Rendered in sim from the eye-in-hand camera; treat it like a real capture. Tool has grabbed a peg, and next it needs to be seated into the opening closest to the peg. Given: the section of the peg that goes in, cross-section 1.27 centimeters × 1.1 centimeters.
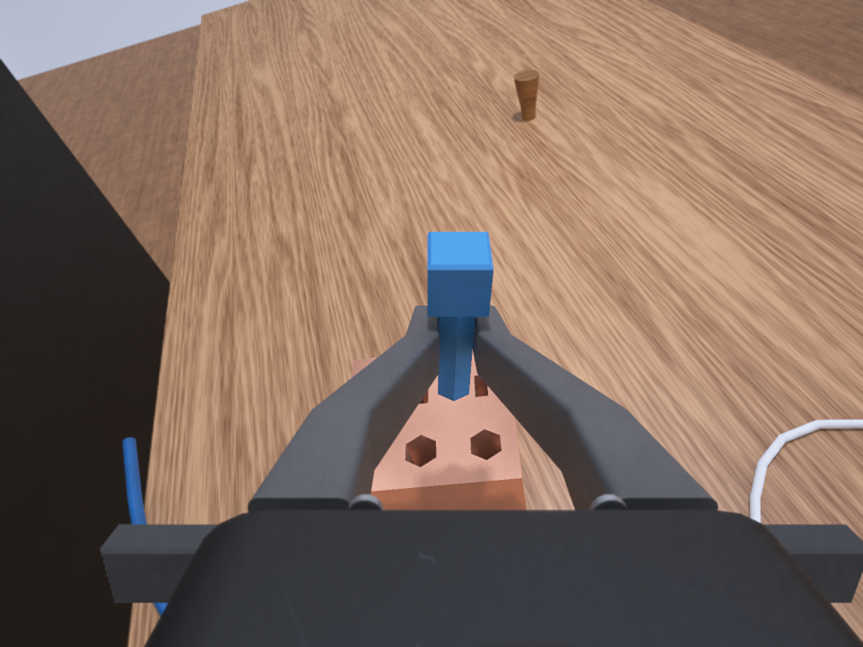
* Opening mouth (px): (485, 444)
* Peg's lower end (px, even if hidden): (453, 388)
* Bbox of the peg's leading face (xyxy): [439, 377, 467, 400]
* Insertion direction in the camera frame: [0.19, 0.66, 0.72]
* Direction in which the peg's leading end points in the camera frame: [0.00, 0.73, 0.69]
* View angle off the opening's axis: 30°
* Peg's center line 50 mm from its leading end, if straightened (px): (425, 289)
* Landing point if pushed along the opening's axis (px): (470, 451)

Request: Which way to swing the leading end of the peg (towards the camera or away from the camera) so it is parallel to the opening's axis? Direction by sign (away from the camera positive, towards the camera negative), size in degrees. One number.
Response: +2

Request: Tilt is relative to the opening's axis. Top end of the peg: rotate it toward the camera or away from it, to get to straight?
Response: Toward

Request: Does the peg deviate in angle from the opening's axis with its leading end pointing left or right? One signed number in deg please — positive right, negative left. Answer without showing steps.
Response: -11

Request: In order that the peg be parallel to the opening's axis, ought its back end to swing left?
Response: Yes

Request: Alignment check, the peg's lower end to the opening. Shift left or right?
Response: Right

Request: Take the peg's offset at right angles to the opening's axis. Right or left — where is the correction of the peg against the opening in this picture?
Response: Right
